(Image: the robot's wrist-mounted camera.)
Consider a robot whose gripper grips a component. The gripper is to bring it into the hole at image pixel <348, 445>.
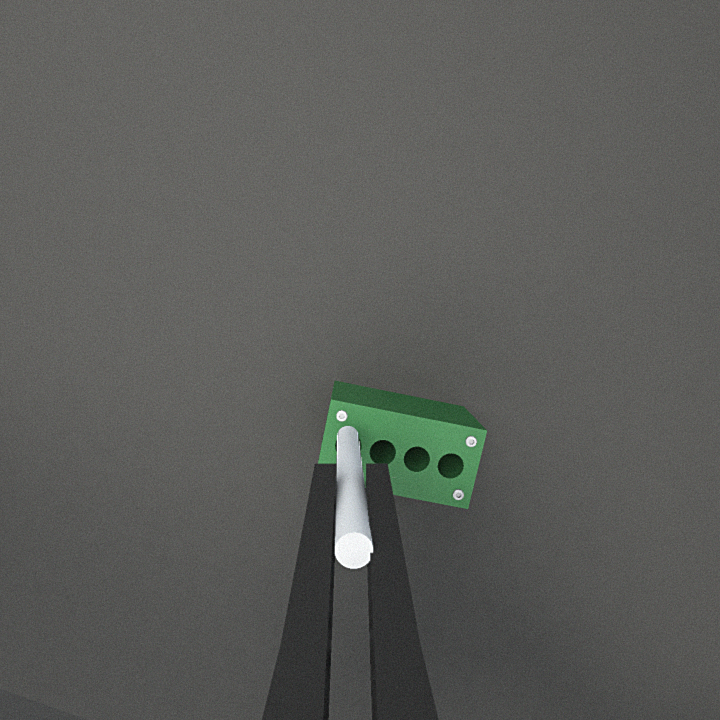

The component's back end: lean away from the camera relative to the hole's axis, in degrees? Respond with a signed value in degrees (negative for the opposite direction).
0
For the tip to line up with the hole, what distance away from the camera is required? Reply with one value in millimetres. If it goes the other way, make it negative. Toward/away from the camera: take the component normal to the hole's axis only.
7.6
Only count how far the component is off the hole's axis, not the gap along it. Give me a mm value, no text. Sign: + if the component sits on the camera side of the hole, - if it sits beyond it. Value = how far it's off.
7.6
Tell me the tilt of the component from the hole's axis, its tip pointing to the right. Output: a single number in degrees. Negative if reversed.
-1
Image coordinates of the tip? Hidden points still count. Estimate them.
[347, 435]
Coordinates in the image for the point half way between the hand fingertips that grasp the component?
[351, 483]
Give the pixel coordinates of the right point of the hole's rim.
[361, 446]
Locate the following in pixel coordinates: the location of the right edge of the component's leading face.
[357, 435]
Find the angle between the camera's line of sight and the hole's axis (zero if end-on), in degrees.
17
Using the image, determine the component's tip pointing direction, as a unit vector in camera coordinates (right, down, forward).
[-0.04, -0.13, 0.99]
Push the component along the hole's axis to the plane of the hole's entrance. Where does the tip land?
[347, 427]
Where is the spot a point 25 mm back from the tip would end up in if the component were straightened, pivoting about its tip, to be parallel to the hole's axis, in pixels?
[347, 456]
